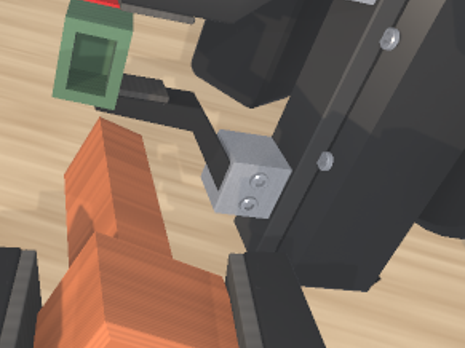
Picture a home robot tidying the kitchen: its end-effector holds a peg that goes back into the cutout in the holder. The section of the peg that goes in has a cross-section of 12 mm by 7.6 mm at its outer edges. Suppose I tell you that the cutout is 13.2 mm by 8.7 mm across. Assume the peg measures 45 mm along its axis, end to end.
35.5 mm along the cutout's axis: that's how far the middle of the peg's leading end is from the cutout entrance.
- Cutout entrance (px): [90, 65]
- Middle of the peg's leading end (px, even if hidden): [101, 153]
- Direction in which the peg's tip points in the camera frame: [-0.11, -0.59, 0.80]
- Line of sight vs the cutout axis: 24°
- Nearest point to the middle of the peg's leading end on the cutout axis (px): [75, 155]
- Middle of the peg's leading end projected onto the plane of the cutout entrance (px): [110, 63]
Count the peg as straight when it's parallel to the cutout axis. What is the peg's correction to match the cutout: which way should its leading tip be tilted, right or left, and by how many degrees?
Right, 8 degrees
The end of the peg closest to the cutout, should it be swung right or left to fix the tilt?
It should be swung right.
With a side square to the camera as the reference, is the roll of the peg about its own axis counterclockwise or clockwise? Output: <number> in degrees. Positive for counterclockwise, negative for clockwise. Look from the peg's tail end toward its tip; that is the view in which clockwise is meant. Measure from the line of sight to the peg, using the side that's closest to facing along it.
-36
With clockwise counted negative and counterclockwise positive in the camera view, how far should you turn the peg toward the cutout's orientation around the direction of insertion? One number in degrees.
+18°
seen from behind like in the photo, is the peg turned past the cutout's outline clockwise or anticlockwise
clockwise
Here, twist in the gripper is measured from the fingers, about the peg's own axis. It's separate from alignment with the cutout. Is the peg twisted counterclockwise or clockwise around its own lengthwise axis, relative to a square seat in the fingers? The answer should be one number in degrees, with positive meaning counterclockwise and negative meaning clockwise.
-30
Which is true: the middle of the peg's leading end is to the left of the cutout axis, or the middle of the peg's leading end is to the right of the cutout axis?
Right
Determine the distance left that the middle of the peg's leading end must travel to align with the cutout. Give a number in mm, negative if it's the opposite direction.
4.1
